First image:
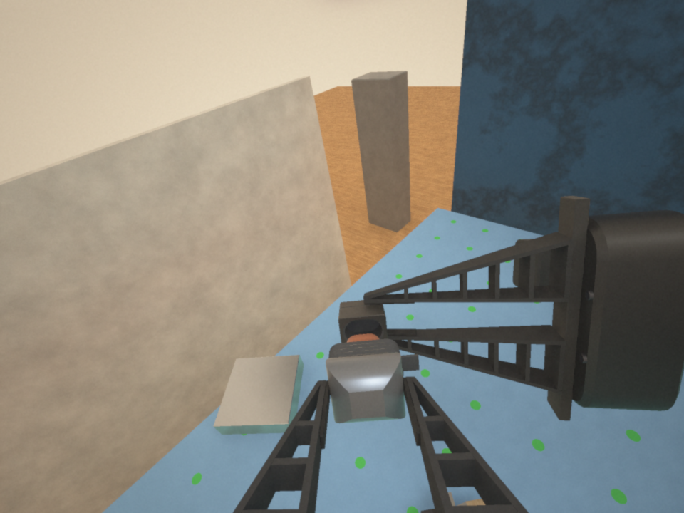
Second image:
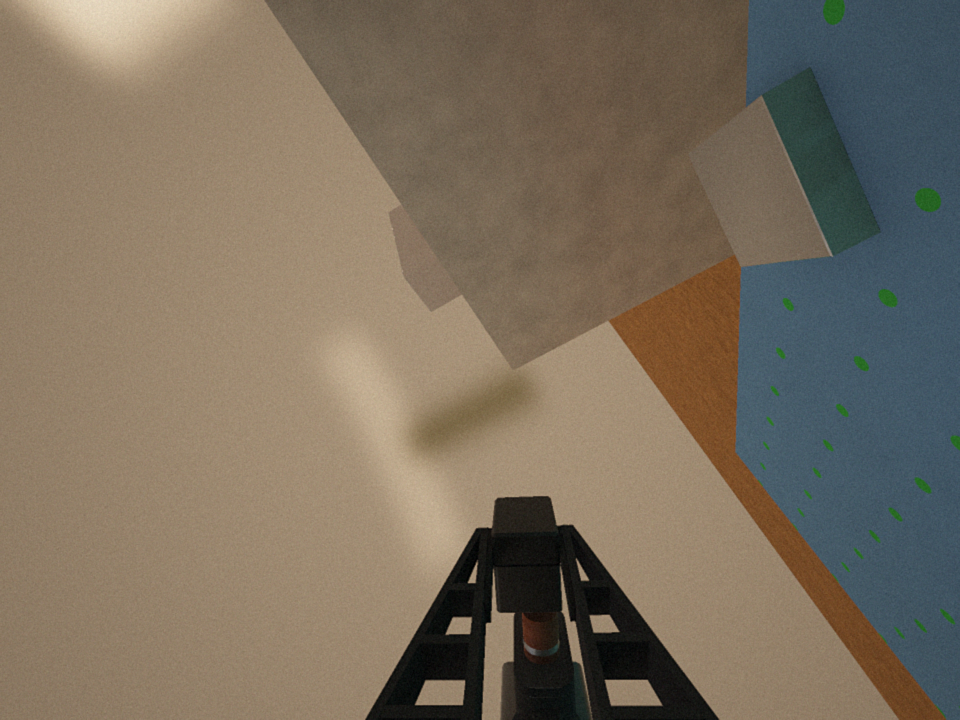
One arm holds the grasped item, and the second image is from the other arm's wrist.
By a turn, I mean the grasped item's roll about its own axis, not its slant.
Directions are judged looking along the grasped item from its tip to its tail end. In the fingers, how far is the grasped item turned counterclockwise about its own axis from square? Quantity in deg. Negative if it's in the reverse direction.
-2.5
